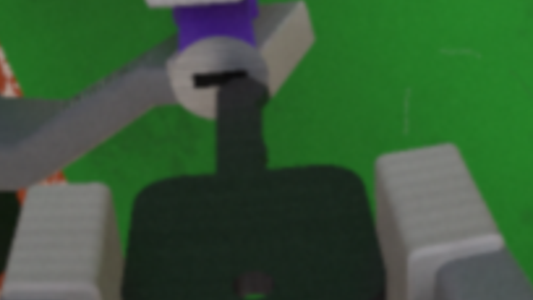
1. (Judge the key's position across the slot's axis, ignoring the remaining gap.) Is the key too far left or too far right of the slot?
right
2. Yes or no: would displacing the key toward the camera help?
Yes
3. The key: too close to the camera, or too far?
Too far
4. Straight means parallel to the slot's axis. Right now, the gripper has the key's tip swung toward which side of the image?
Right
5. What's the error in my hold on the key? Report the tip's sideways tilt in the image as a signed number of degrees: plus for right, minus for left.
2°
